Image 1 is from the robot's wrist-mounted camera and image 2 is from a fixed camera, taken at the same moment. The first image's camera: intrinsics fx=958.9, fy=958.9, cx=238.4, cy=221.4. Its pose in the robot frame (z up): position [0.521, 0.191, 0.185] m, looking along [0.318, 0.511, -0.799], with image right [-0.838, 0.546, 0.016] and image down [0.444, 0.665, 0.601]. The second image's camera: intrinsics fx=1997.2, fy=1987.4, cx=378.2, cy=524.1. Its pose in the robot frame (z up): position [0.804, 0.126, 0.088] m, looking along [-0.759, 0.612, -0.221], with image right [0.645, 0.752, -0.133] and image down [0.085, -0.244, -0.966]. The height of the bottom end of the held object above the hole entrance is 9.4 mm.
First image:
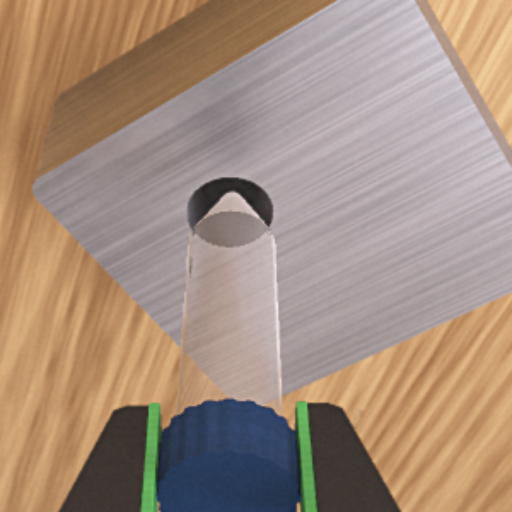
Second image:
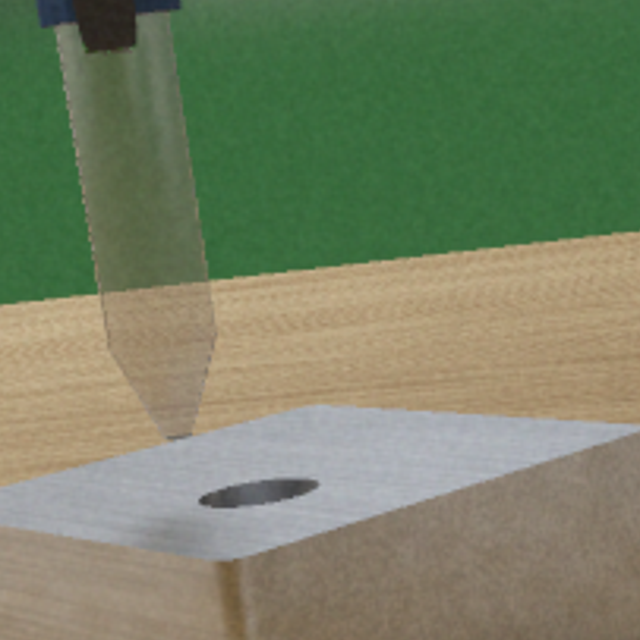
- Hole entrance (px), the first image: [229, 213]
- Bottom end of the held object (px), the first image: [232, 200]
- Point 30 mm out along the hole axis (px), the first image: [231, 316]
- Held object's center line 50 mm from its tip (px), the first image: [229, 407]
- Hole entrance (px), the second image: [258, 492]
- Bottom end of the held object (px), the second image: [178, 437]
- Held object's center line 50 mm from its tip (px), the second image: [119, 70]
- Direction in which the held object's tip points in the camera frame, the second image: [0.13, 0.96, 0.24]
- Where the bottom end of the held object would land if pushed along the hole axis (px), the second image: [188, 503]
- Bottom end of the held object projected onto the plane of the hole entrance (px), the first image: [231, 171]

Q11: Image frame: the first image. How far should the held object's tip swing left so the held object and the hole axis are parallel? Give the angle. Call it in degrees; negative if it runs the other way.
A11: 1

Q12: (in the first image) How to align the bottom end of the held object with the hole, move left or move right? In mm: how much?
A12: Left, 0.5 mm

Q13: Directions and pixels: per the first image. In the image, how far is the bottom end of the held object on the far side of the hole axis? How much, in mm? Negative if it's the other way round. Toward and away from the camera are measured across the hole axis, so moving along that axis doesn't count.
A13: -9.8

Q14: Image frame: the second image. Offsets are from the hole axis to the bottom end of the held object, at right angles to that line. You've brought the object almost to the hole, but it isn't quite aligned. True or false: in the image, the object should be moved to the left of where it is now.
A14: False

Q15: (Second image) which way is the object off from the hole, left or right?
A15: left
